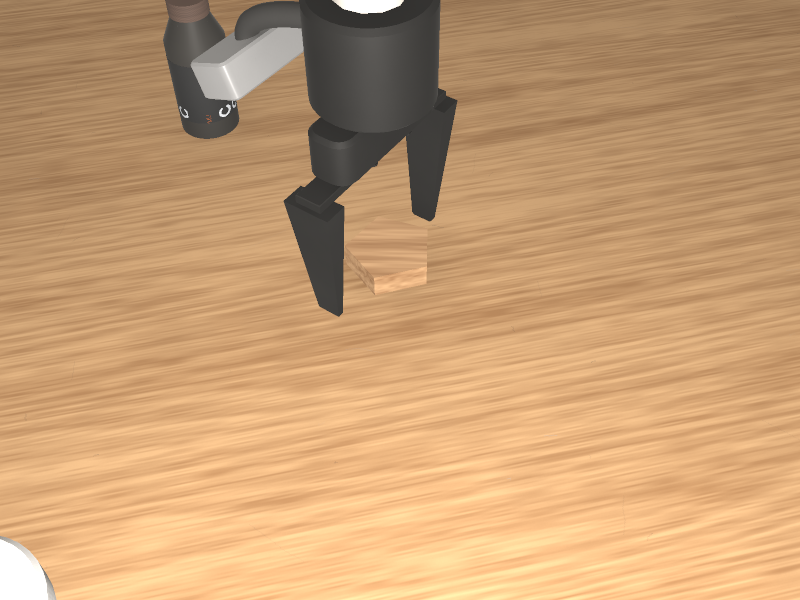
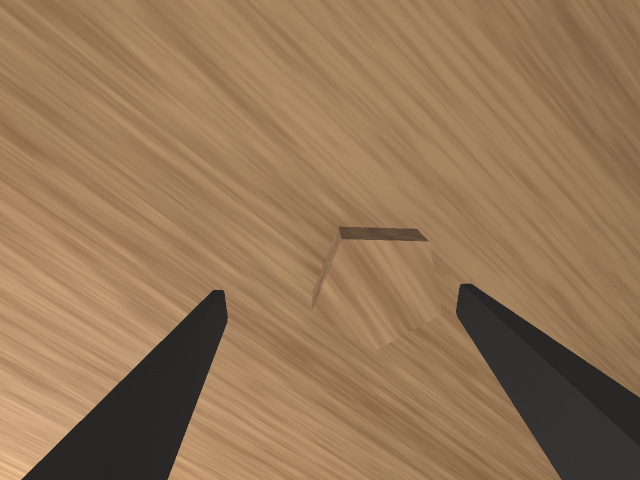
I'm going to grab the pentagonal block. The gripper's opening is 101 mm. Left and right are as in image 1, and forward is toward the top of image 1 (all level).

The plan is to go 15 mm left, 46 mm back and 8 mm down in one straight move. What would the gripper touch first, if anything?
The pentagonal block
